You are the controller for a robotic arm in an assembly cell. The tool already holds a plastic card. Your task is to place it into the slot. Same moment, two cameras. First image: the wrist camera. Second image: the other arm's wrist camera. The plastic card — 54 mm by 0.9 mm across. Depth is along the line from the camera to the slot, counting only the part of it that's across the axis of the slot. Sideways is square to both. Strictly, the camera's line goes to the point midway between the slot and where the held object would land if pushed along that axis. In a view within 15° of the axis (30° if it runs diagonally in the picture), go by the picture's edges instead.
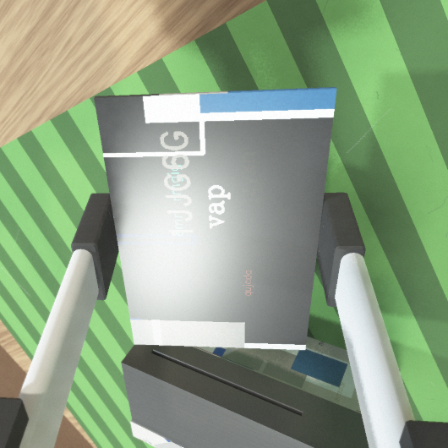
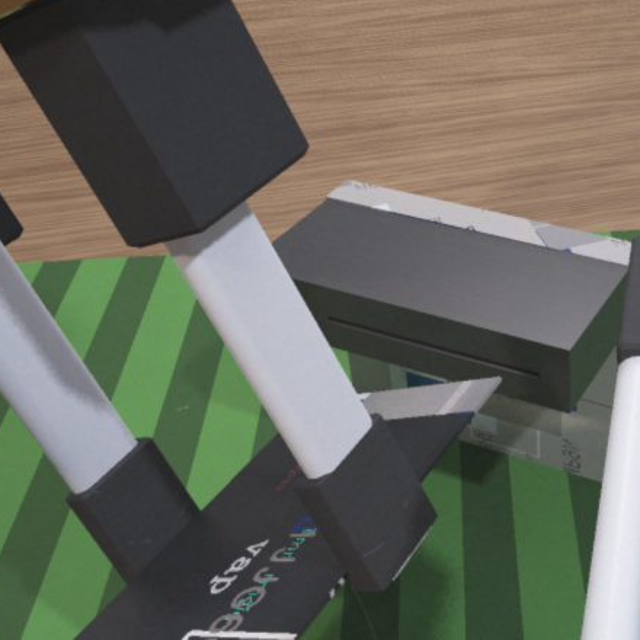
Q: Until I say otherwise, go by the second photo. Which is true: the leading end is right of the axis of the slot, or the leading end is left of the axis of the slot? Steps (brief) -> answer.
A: Leading end at (400, 390), slot at (429, 346)
Gap along the axis ≈ 15.3 mm
Pushed straight in, it lands at (435, 351)
Its miss has a component of 8.0 px right
Scale that way ≈ 4.43 px/mm
Offset = 8.0 / 4.43 = 1.8 mm
Final answer: right
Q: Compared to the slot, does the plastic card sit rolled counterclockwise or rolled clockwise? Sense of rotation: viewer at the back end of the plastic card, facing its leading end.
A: counterclockwise
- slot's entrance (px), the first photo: (221, 380)
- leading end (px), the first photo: (217, 346)
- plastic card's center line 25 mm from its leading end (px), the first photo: (216, 289)
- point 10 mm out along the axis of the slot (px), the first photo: (221, 360)
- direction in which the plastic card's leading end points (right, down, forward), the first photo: [0.09, 0.80, 0.59]
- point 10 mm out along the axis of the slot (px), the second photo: (406, 371)
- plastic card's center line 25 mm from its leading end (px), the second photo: (335, 463)
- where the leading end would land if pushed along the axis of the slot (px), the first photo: (218, 376)
